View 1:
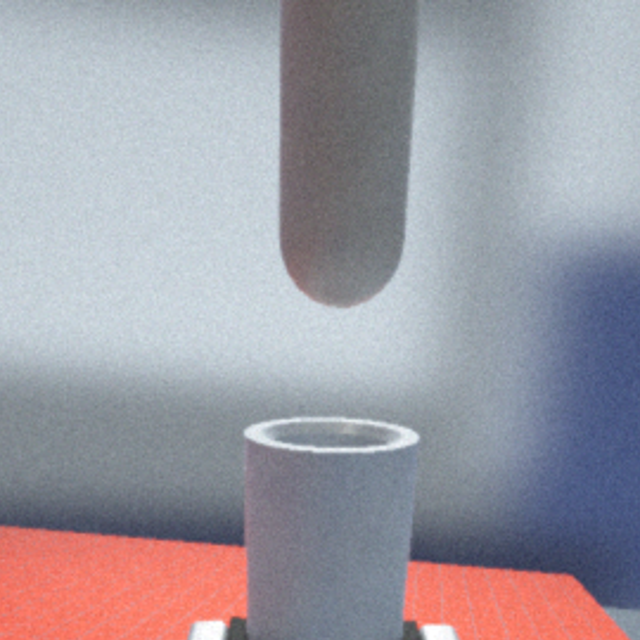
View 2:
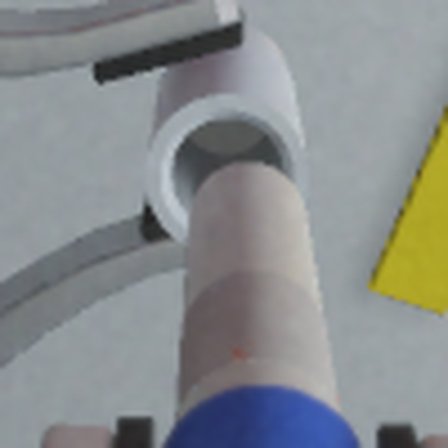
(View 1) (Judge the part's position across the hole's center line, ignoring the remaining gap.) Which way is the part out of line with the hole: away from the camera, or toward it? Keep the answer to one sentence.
It is out of line away from the camera.
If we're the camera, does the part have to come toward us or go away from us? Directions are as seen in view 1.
toward us
